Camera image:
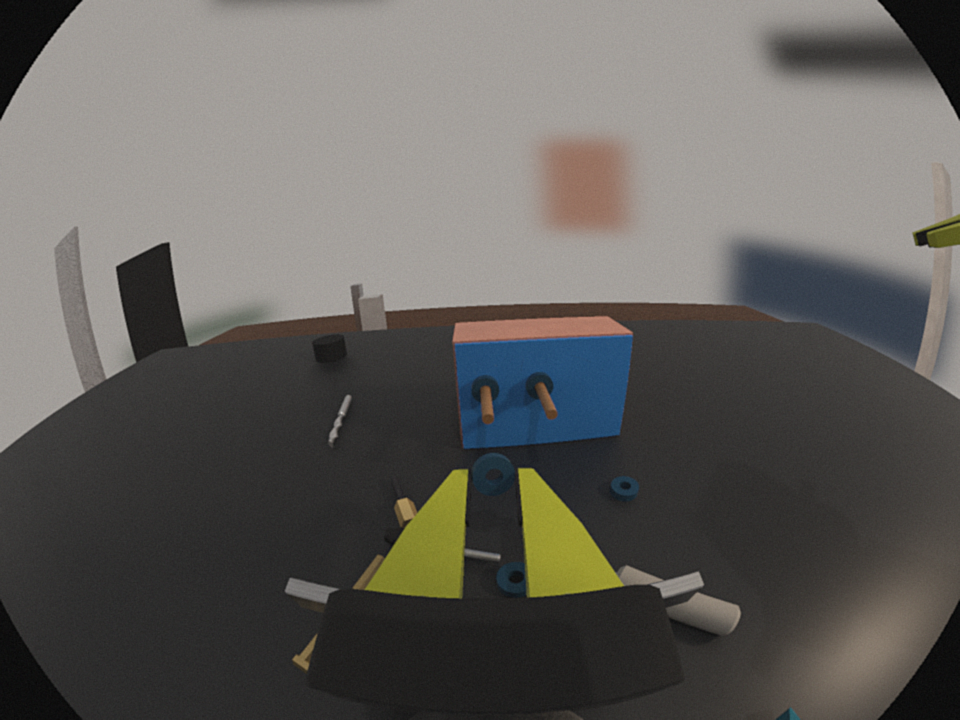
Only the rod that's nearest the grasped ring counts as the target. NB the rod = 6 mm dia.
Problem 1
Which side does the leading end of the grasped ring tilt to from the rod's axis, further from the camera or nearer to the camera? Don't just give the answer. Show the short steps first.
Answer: Leading end at (491, 472)
10 mm back along its center line: (496, 482)
If it were straight, that would be at (493, 489)
The difference has a component of 5.6 px nearer to the camera
At about 1.92 px/mm, that's 5.6 / 1.92 = 2.9 mm
Its tail end leans asin(2.9 / 10) = 17° that way, so its leading end points further from the camera
Final answer: further
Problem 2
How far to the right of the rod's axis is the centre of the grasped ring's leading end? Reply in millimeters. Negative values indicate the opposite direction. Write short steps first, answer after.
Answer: Leading end at (491, 472), rod at (488, 419)
Gap along the axis ≈ 43.1 mm
Pushed straight on, it lands at (487, 417)
Its miss has a component of 0.9 px to the left
Scale that way ≈ 1.96 px/mm
Offset = 0.9 / 1.96 = 0.5 mm
Final answer: -0.5
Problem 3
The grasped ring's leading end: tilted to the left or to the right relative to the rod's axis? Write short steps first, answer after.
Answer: Leading end at (491, 472)
10 mm back along its center line: (496, 482)
If it were straight, that would be at (493, 489)
The difference has a component of 3.9 px to the right
At about 2.68 px/mm, that's 3.9 / 2.68 = 1.5 mm
Its tail end leans asin(1.5 / 10) = 9° that way, so its leading end points to the left
Final answer: left
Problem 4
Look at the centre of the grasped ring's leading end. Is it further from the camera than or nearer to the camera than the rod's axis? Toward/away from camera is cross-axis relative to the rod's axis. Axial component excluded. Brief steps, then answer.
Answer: Leading end at (491, 472), rod at (488, 419)
Gap along the axis ≈ 43.1 mm
Pushed straight on, it lands at (487, 417)
Its miss has a component of 1.6 px nearer to the camera
Scale that way ≈ 1.67 px/mm
Offset = 1.6 / 1.67 = 1.0 mm
Final answer: nearer
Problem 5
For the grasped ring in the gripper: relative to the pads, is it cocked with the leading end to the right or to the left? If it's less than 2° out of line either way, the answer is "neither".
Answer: left
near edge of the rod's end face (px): (487, 414)
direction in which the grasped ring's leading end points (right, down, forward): [-0.15, -0.05, 0.99]
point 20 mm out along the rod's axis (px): (490, 441)
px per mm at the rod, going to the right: 2.0
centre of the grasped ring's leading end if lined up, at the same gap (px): (493, 473)
